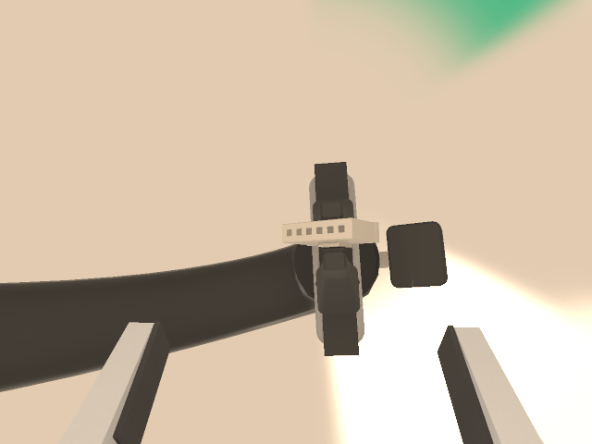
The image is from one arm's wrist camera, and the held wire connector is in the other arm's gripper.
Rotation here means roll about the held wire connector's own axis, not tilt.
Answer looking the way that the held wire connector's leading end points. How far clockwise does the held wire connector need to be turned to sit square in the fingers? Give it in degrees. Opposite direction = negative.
3
